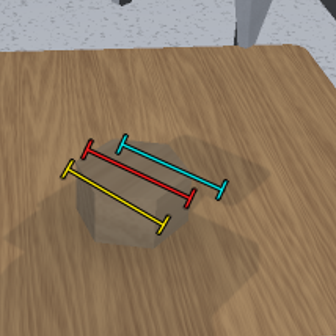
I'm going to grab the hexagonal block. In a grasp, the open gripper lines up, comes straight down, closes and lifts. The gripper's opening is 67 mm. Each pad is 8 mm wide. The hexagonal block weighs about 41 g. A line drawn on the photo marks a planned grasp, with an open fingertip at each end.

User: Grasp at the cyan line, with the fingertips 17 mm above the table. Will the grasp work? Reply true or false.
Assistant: false
